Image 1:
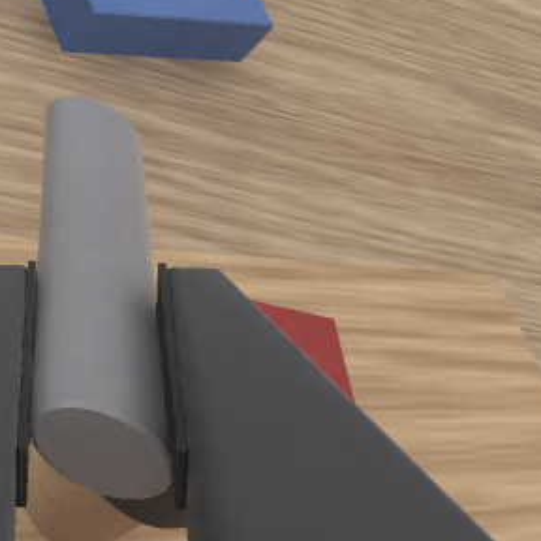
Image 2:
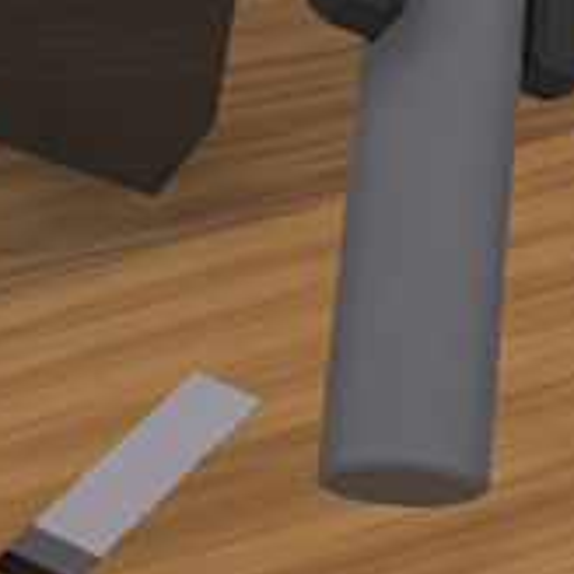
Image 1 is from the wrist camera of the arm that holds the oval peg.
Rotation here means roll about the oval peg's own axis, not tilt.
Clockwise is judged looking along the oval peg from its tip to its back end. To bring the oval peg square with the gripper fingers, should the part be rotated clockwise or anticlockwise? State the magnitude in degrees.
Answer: 32° clockwise

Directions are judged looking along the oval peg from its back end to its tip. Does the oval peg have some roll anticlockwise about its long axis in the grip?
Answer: No

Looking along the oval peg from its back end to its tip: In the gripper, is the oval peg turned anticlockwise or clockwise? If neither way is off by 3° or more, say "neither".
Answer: Clockwise
